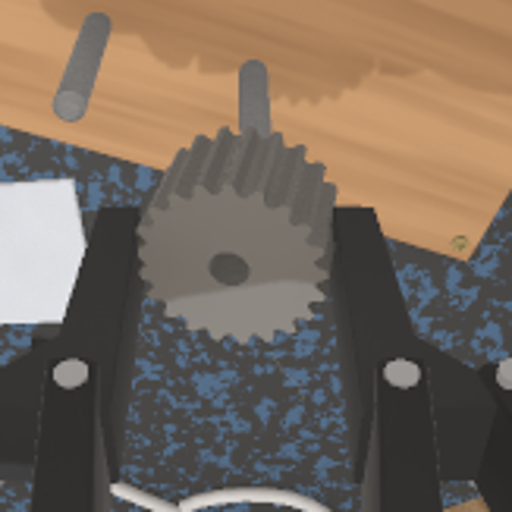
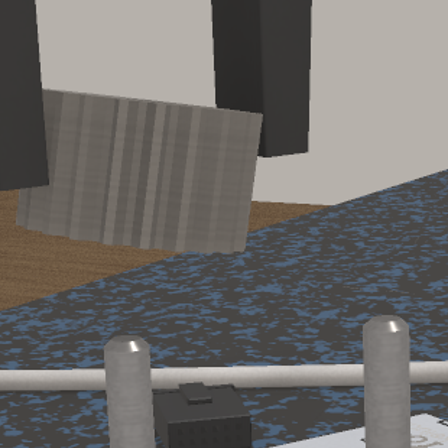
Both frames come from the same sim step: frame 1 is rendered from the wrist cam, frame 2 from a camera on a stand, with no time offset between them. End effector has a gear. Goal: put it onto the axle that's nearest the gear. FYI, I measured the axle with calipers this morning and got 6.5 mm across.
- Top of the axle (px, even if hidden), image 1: (256, 164)
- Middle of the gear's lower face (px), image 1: (250, 205)
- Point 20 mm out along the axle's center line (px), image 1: (258, 225)
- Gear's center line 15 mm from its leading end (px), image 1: (233, 255)
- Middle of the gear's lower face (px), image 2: (130, 235)
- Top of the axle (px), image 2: (125, 338)
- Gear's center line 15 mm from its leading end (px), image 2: (143, 127)
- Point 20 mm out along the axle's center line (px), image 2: (117, 198)
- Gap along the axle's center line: 14.6 mm
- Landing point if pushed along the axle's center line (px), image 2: (136, 337)
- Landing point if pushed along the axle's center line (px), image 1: (249, 162)
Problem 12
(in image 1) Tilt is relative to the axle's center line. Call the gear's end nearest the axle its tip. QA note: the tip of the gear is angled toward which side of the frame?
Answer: Right
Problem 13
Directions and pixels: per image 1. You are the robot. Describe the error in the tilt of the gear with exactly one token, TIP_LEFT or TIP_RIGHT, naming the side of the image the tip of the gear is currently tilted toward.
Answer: TIP_RIGHT
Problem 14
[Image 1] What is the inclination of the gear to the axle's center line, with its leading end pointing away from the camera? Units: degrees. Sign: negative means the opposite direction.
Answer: 0.0
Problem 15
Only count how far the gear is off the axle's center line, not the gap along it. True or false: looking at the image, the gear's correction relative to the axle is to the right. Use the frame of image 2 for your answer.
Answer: False
